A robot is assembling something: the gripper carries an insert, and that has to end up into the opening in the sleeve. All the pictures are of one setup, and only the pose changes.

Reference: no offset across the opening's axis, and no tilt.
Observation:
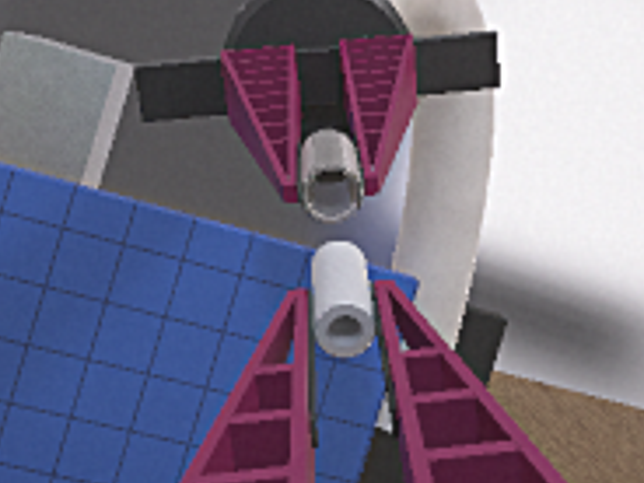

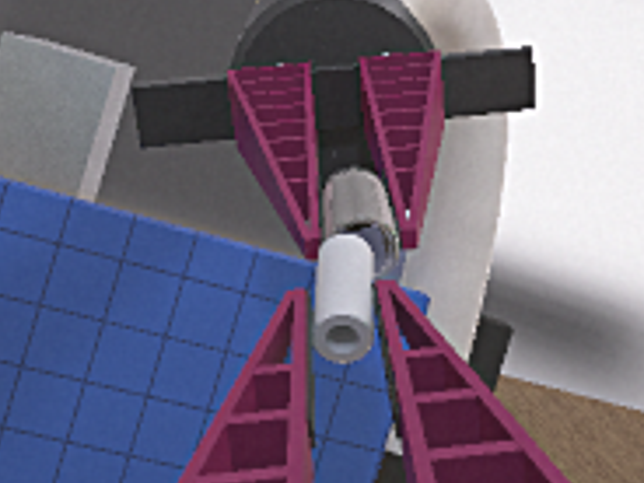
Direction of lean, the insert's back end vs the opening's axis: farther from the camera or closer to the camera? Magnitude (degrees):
Farther, 7°
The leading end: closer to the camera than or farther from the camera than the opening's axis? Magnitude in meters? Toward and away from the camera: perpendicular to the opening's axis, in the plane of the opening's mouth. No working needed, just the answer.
Closer, 0.0021 m

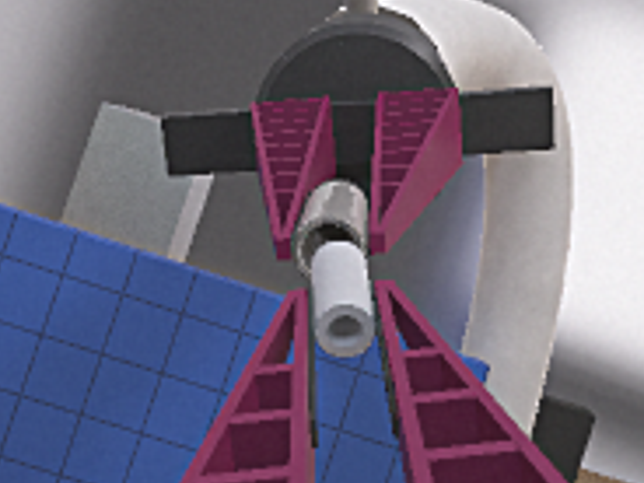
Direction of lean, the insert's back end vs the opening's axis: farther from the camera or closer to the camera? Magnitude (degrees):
Farther, 4°
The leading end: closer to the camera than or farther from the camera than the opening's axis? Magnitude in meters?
Closer, 0.0011 m

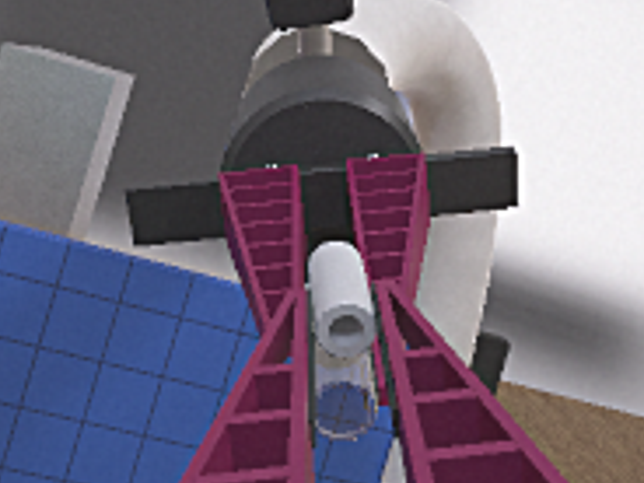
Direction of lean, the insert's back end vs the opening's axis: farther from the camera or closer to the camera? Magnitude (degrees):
0°
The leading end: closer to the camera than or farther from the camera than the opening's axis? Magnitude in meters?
Closer, 0.0337 m
